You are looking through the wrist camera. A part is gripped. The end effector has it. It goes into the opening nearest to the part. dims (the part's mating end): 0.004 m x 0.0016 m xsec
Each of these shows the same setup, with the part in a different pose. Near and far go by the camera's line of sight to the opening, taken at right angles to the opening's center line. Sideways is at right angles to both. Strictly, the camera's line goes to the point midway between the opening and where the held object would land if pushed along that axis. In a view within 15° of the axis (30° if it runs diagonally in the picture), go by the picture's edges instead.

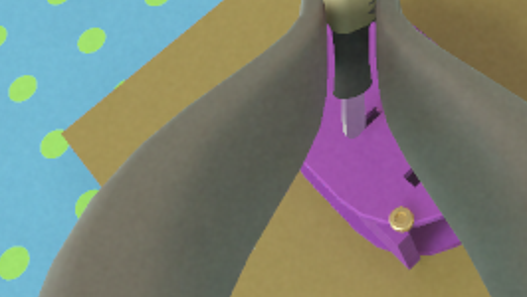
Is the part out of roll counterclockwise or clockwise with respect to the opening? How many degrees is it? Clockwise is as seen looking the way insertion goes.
clockwise, 11°
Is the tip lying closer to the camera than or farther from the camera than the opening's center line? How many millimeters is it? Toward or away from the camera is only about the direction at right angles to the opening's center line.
closer, 3 mm
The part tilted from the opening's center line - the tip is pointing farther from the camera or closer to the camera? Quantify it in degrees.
closer, 5°
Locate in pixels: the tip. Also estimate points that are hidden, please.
(354, 136)
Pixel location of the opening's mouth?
(369, 117)
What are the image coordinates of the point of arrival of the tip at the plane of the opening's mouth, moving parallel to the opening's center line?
(354, 137)

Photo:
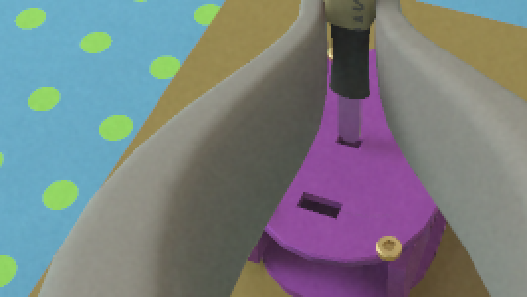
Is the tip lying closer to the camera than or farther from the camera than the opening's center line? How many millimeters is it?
0 mm
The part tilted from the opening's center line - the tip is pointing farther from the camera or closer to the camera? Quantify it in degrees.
0°
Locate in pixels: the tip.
(349, 140)
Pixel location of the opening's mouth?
(349, 141)
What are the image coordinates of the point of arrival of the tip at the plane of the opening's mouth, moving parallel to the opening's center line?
(349, 141)

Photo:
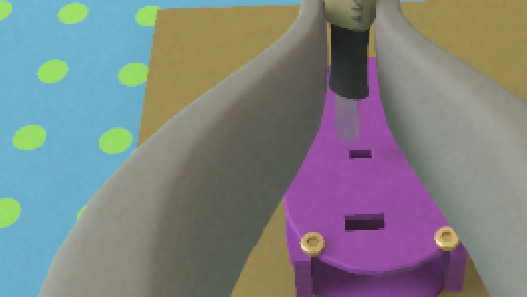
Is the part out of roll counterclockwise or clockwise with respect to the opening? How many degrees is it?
clockwise, 25°
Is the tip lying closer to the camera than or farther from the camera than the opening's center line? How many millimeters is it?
closer, 2 mm
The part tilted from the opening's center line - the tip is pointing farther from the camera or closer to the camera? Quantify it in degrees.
closer, 1°
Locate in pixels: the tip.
(347, 140)
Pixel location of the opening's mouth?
(360, 153)
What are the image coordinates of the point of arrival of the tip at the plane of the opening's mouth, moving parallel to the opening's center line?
(347, 161)
